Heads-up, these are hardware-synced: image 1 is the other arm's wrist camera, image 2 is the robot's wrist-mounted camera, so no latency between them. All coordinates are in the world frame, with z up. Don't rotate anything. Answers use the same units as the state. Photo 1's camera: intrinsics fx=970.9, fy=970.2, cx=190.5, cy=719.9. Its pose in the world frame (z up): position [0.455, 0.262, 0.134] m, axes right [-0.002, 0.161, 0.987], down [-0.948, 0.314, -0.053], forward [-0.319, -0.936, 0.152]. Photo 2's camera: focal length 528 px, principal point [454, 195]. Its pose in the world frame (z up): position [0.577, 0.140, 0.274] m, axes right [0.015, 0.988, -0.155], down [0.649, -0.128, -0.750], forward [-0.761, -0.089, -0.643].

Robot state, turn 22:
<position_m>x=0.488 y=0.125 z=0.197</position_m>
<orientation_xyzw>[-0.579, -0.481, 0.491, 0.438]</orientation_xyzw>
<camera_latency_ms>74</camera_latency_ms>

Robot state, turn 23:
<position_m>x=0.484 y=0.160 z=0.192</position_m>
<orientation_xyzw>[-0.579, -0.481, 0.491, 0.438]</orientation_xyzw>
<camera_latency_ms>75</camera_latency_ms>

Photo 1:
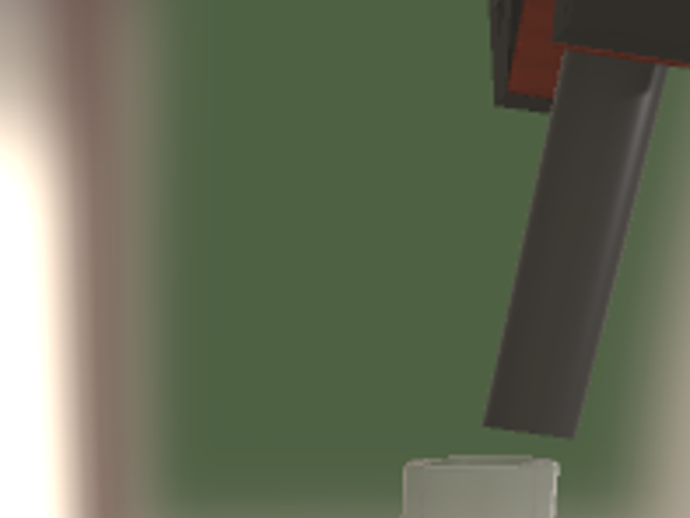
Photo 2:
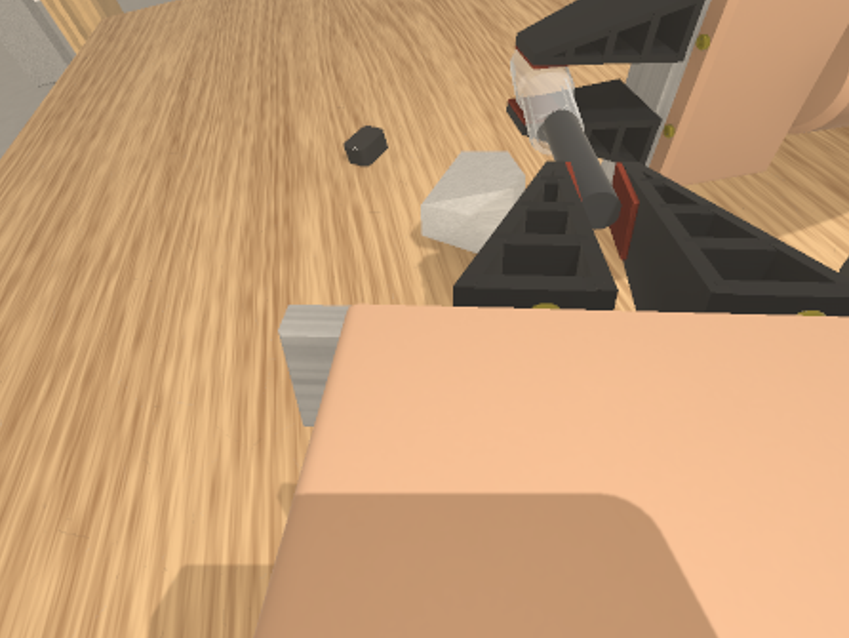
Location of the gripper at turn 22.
x=0.488 y=0.125 z=0.197
